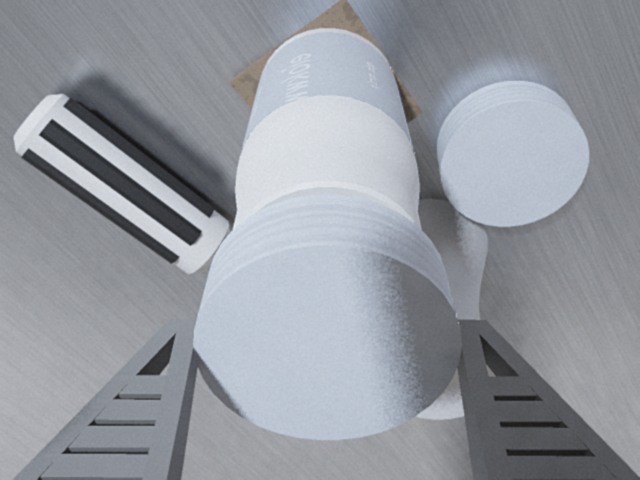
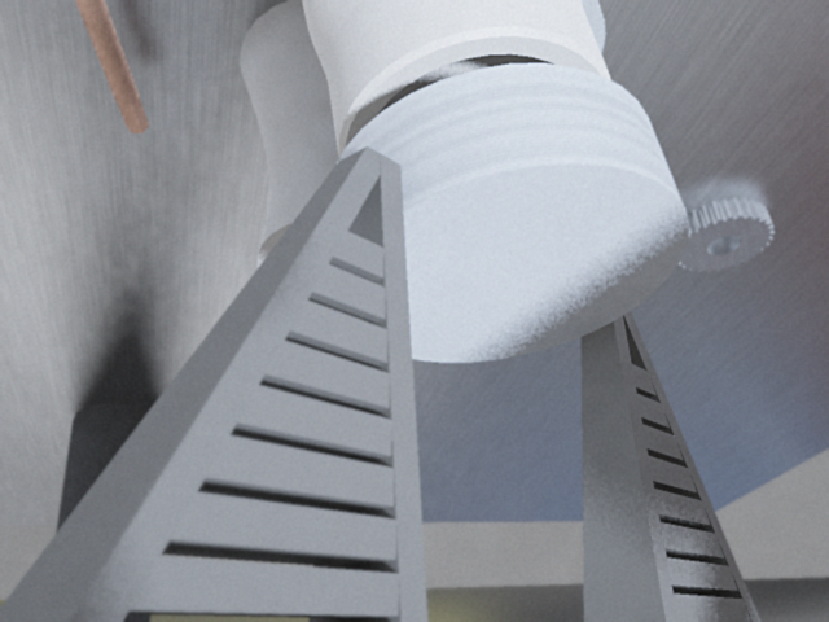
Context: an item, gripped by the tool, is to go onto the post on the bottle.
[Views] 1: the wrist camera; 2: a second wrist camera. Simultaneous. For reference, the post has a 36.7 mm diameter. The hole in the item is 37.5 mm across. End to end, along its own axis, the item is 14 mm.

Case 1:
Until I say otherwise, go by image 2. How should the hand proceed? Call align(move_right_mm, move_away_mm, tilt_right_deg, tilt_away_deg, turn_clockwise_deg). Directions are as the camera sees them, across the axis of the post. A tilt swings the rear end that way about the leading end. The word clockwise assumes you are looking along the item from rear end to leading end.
align(0.0, 0.0, 0, 0, 0)
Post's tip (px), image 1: x=327, y=270
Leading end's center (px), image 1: x=327, y=296
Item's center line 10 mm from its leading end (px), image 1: x=327, y=336
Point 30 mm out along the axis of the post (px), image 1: x=327, y=396
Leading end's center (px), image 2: x=489, y=187
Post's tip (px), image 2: x=478, y=143
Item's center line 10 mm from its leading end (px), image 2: x=506, y=252
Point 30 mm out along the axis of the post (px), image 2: x=529, y=343
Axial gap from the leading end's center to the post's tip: 7.4 mm
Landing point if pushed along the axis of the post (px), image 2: x=478, y=143
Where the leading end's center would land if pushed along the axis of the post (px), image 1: x=327, y=270
